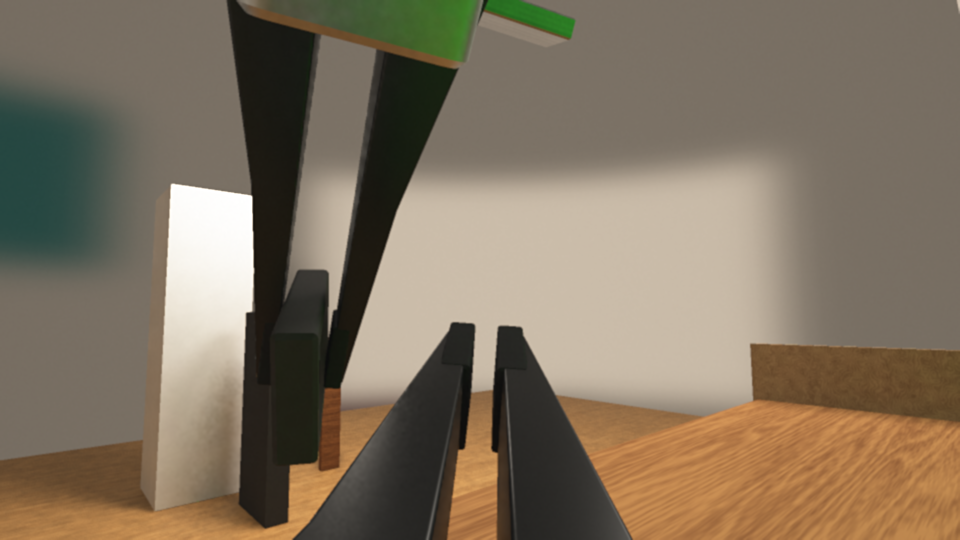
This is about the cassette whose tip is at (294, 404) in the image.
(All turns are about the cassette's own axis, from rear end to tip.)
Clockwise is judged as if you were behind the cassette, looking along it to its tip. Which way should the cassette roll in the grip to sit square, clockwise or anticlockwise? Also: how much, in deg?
8 degrees anticlockwise
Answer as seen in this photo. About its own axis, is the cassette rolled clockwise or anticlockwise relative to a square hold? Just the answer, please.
anticlockwise
